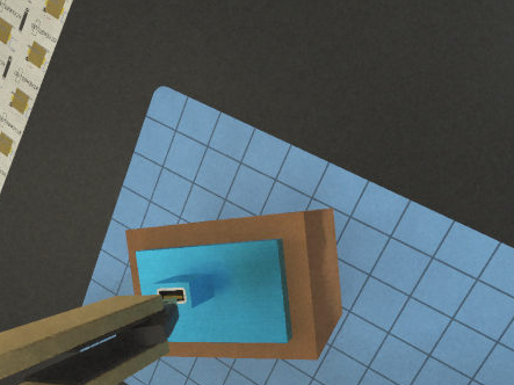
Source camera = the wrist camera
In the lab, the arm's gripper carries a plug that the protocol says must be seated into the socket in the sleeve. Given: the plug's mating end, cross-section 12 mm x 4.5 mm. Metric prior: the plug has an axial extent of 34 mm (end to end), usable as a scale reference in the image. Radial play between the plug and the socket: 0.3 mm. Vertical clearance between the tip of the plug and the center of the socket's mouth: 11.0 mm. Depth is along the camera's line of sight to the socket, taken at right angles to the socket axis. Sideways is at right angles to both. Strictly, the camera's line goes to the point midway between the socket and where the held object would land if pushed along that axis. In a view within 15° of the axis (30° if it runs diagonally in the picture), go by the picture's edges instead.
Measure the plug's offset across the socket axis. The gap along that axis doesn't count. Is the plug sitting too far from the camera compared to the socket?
No
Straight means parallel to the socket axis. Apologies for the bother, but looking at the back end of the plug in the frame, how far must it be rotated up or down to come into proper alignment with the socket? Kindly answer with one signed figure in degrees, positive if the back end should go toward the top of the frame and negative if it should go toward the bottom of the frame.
+12°
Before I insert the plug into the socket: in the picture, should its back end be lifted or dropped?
Lifted
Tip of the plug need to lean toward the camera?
Yes
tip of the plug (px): x=162, y=304
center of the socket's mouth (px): x=171, y=295
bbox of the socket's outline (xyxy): [158, 289, 184, 301]
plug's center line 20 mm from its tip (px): x=151, y=321
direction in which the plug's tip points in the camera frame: [-0.07, -0.19, 0.98]
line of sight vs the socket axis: 36 degrees
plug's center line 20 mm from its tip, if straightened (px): x=131, y=317
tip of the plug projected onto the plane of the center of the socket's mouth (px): x=177, y=297
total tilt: 22 degrees
